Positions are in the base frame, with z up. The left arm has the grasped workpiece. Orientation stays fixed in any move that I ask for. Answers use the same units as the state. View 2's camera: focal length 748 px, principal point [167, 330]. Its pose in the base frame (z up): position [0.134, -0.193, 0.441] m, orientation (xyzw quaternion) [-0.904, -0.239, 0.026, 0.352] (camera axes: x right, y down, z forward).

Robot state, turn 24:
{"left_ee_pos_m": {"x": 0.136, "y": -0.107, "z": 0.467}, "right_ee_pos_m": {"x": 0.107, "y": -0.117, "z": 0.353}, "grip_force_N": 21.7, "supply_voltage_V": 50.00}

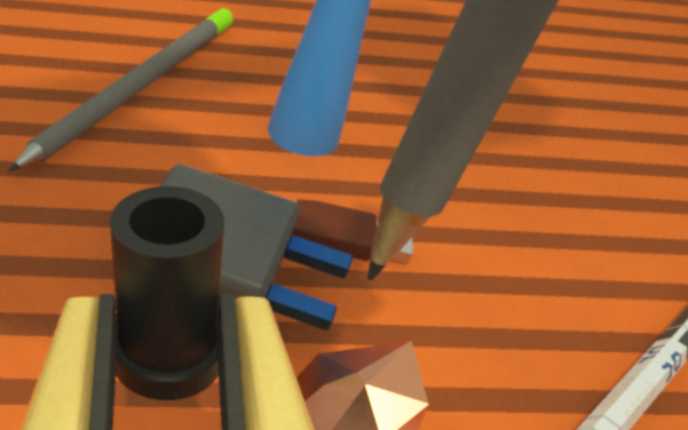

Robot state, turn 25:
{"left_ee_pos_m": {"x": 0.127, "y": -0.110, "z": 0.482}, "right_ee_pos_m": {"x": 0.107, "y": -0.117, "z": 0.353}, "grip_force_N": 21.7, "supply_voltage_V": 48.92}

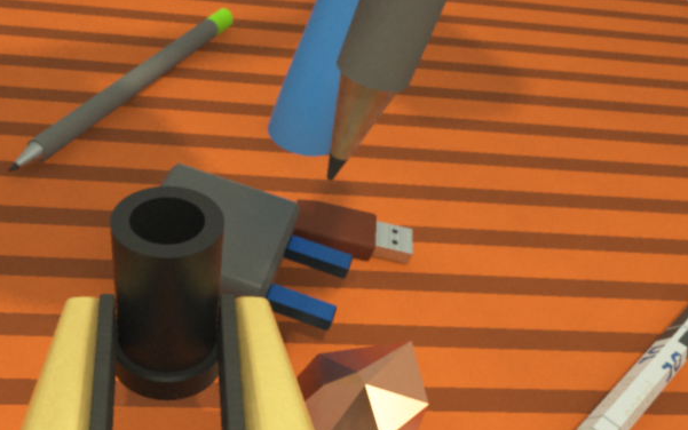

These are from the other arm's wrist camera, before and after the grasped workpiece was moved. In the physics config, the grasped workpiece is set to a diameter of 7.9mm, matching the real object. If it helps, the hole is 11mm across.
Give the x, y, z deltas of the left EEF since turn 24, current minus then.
{"x": -0.009, "y": -0.003, "z": 0.015}
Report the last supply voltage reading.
48.92 V
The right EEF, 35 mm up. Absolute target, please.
{"x": 0.107, "y": -0.117, "z": 0.388}
